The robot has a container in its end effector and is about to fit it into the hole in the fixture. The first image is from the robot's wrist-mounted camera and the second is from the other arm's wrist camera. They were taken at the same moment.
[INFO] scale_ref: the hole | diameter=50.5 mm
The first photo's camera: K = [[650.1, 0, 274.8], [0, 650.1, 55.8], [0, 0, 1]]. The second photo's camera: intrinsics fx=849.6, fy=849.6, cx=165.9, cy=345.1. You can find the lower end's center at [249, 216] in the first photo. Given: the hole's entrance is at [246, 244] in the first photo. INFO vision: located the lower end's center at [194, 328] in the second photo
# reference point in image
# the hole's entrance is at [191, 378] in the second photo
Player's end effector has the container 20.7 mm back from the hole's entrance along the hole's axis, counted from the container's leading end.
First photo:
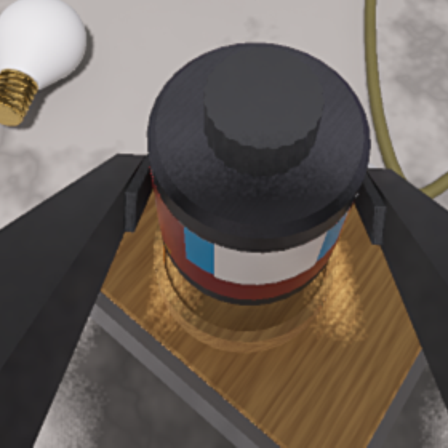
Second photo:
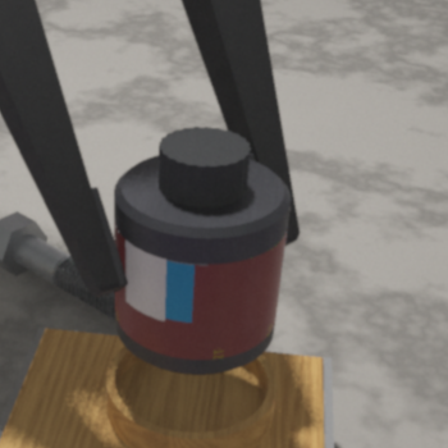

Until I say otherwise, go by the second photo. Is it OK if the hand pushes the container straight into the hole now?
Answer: Yes. It's lined up and straight, so slide it straight in.
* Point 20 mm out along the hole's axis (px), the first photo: [249, 217]
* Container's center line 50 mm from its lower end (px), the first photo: [260, 124]
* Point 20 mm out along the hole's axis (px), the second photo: [194, 330]
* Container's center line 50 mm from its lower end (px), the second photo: [202, 184]
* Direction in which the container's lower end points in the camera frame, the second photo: [-0.02, 0.79, 0.62]
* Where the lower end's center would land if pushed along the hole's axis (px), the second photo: [191, 378]
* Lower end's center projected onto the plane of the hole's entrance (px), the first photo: [246, 244]
